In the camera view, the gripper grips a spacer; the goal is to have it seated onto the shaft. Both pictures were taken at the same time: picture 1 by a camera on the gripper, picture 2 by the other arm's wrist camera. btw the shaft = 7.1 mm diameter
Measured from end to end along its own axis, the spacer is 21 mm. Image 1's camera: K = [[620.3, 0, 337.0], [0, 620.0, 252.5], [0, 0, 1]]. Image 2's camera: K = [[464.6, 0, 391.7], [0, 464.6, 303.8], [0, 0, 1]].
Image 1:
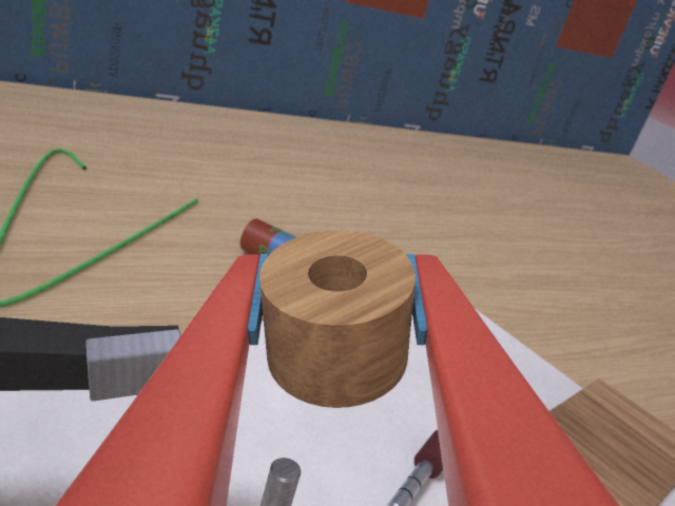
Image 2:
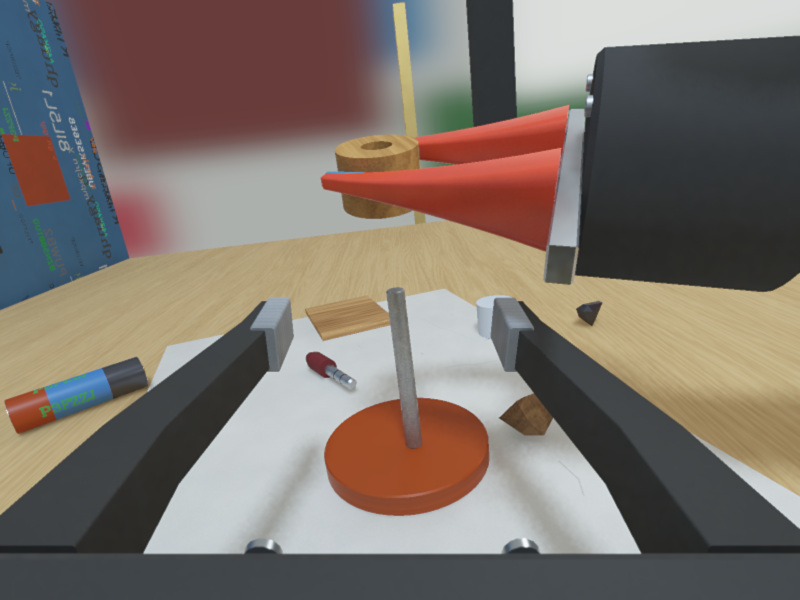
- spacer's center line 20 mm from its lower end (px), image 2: [376, 148]
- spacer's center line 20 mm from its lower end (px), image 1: [337, 276]
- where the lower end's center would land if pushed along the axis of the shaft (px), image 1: [304, 462]
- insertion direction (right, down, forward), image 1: [-0.23, 0.86, 0.46]
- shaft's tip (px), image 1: [286, 468]
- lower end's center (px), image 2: [382, 203]
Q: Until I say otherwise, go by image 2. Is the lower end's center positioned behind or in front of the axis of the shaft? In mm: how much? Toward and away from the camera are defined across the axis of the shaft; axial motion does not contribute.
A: behind, 4.9 mm
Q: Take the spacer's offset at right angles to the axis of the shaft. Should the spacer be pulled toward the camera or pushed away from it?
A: pulled
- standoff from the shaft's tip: 31.7 mm
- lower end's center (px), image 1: [337, 353]
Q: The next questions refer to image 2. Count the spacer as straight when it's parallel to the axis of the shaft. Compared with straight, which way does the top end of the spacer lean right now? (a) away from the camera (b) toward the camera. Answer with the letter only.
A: b
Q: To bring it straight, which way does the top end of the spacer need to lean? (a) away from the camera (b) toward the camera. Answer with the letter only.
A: a
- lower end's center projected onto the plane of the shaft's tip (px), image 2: [392, 286]
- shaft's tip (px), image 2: [395, 289]
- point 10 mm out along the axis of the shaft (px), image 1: [295, 436]
